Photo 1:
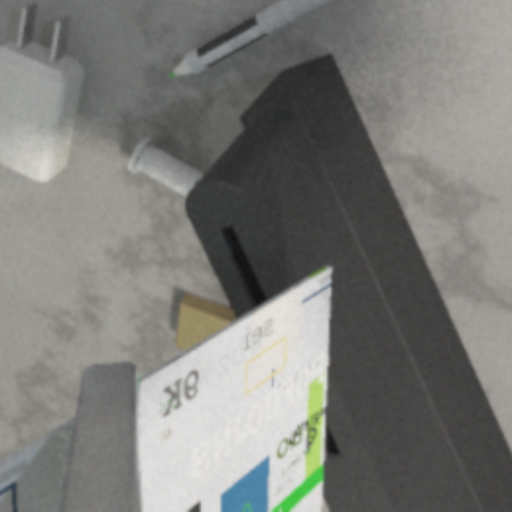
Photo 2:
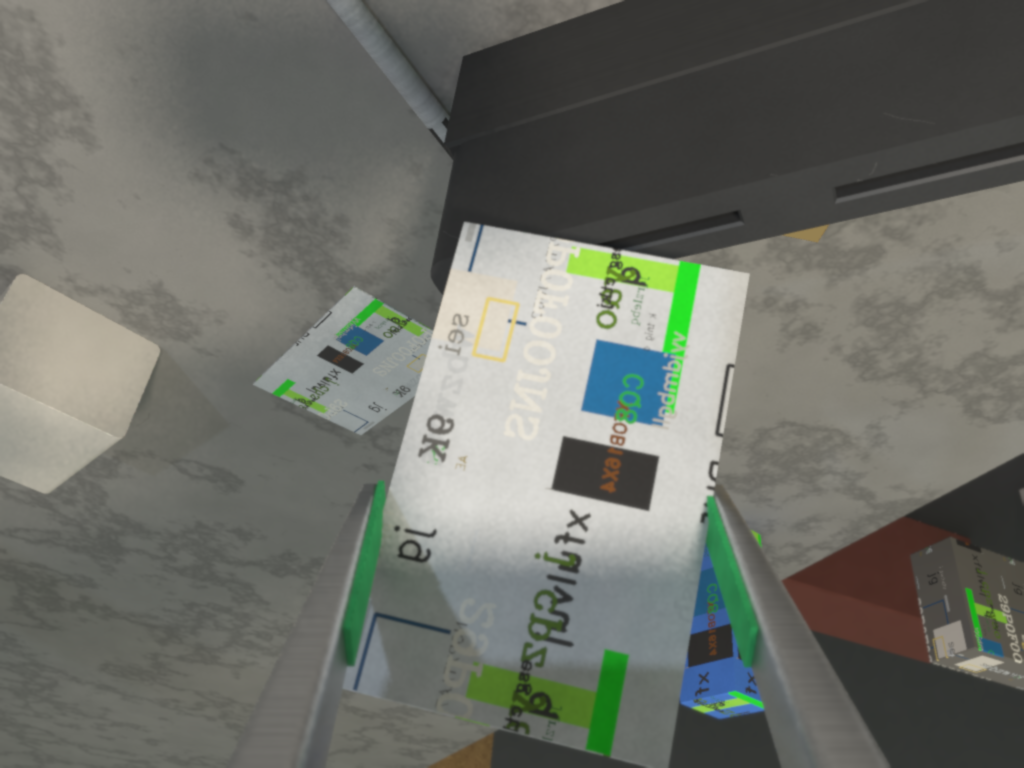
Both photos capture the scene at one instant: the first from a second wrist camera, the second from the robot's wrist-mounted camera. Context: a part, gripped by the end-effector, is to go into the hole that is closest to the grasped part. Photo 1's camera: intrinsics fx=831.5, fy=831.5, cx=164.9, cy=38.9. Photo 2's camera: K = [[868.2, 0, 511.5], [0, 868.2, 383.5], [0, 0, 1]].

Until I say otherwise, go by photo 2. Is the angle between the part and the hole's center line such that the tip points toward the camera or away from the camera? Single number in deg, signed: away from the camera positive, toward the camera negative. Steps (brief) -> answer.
If it were straight, the part would be seen about 45° from end-on
It's seen about 63° from end-on
Its rear end leans 63 - 45 = 18° away from the camera, so its tip points toward the camera
Answer: -18
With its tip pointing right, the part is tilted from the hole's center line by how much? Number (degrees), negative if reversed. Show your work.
Tip at [604, 247]
50 mm back along its center line: [546, 506]
If it were straight, that would be at [593, 479]
The difference has a component of 48.6 px left
At about 6.2 px/mm, that's 48.6 / 6.2 = 7.8 mm
Its rear end leans asin(7.8 / 50) = 9° that way, so its tip points right
Answer: +9
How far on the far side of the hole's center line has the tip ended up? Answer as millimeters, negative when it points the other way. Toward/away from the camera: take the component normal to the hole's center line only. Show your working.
Photo 2: tip at [604, 247], hole at [602, 250]
Photo 1: tip at [324, 396], hole at [280, 344]
Let g be the gap along the axis, d the offset away from photo 2's camera, and s the offset to the right in photo 2
s ≈ 0.2 mm
In photo 2 it looks -0.5 mm out along the axis: 0.71 g + 0.71 d = -0.5
In photo 1 it looks 11.7 mm across the axis (right is positive): -0.9 d + 0.43 s = 11.7
Solving: g = 12.2 mm, d = -12.9 mm
Answer: -12.9
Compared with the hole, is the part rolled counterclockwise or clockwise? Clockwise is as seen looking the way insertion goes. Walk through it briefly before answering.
Across its tip, its midline runs from [471, 223] to [741, 272]
Matched to the hole, that would run from [486, 250] to [740, 244]
So it's rolled about 23° clockwise
Answer: clockwise
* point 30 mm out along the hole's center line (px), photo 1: [230, 445]
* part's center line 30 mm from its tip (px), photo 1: [227, 474]
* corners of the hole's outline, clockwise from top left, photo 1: [219, 231], [231, 228], [339, 455], [327, 456]
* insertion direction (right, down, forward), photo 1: [0.42, -0.30, 0.86]
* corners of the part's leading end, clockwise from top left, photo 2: [471, 222], [742, 271], [741, 273], [472, 224]
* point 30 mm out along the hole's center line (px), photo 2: [597, 364]
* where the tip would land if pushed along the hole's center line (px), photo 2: [606, 202]
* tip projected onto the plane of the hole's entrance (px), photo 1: [339, 356]
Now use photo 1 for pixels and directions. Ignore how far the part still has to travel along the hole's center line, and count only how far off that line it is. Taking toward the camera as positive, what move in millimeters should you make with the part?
-4.8 mm
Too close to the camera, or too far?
Too close.
